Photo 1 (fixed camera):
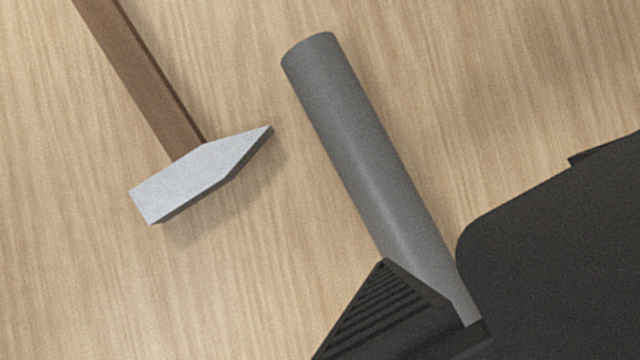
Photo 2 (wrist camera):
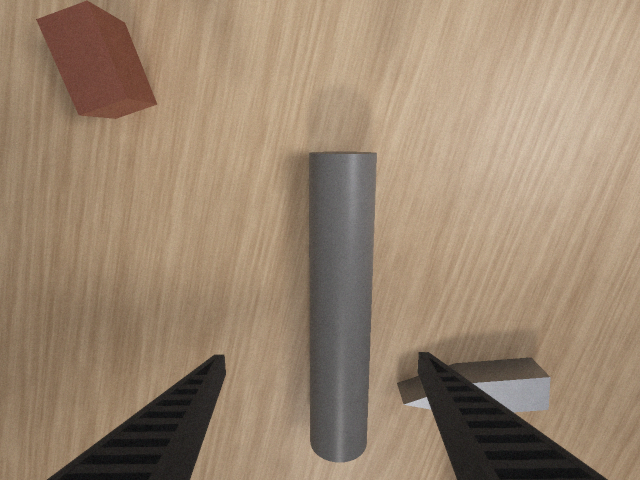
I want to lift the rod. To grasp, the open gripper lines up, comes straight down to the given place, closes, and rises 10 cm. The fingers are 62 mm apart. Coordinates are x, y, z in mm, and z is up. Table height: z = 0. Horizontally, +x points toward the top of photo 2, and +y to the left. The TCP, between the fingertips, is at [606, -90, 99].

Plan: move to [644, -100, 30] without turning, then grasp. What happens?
It slips out as the fingers close.

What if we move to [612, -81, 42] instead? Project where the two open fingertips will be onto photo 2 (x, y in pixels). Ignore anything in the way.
[232, 283] and [369, 282]

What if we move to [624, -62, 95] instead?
[138, 305] and [331, 303]

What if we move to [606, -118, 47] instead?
[313, 301] and [452, 299]

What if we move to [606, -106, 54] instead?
[286, 307] and [431, 305]
